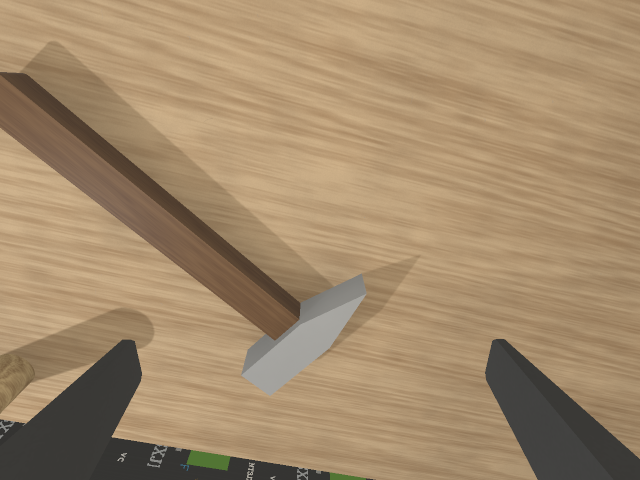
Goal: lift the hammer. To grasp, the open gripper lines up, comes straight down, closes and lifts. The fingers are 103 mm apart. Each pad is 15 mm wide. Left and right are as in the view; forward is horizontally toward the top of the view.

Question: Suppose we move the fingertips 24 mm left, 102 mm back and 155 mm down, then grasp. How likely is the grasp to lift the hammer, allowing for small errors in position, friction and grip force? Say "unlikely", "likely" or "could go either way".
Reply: could go either way

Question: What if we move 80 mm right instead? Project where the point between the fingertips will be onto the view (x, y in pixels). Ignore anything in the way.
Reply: (584, 354)

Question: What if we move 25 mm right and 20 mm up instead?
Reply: (417, 412)

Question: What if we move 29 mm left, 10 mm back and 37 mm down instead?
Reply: (243, 315)

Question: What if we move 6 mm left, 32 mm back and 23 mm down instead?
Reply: (300, 384)
